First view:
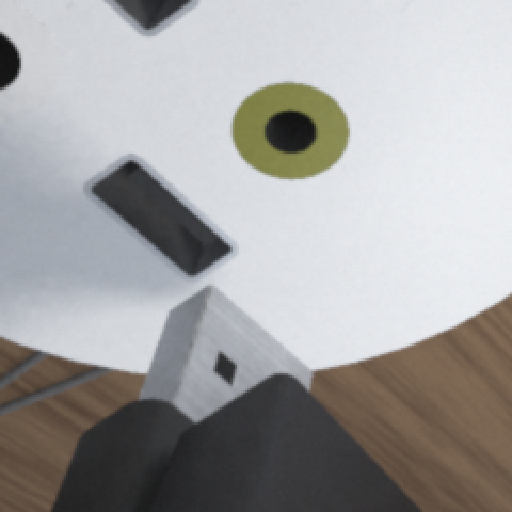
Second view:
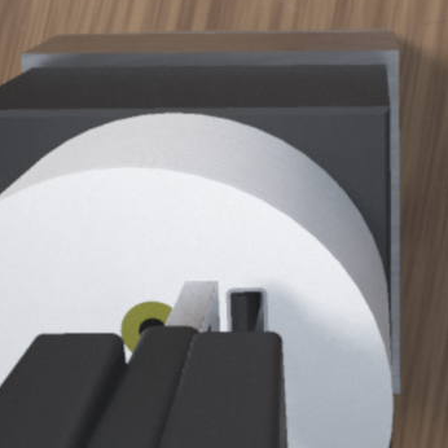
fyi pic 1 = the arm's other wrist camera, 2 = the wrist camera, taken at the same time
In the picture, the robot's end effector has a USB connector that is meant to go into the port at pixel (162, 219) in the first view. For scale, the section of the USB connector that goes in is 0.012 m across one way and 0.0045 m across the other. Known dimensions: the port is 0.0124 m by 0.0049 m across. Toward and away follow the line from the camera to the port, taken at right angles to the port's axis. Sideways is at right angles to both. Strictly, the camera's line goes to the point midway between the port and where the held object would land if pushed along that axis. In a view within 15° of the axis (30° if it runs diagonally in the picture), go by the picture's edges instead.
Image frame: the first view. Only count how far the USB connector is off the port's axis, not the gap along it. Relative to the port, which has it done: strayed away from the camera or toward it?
away

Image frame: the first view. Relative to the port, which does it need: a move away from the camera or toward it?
toward
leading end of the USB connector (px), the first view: (242, 340)
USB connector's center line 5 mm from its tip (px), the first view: (228, 395)
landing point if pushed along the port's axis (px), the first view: (264, 256)

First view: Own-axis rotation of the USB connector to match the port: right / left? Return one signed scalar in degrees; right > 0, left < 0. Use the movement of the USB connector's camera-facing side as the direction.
0
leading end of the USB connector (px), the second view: (203, 321)
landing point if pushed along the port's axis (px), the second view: (219, 278)
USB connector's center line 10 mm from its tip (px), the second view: (181, 381)
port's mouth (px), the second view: (247, 330)

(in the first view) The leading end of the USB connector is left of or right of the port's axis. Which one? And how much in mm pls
9.1 mm right

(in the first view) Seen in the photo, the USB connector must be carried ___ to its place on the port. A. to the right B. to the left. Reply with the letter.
B
